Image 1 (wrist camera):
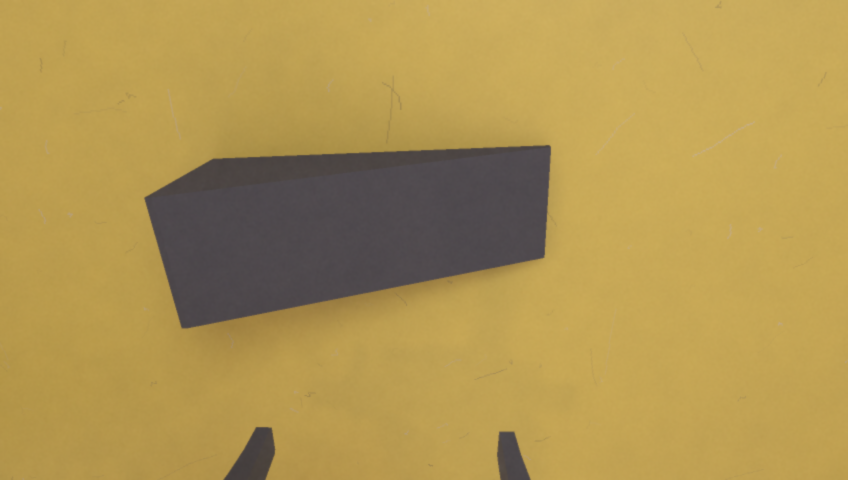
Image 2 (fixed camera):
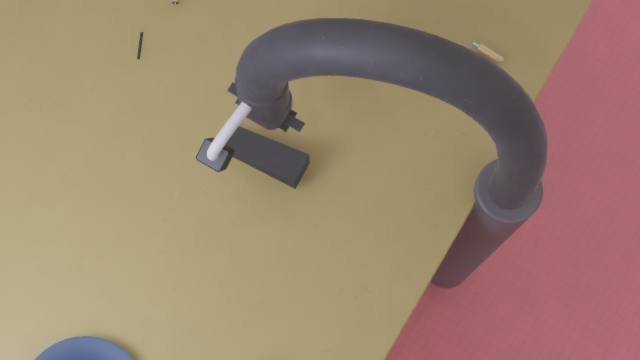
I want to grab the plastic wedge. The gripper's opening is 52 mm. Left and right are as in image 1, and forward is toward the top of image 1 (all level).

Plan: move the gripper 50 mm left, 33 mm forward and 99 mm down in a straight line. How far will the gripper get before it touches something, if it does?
About 49 mm
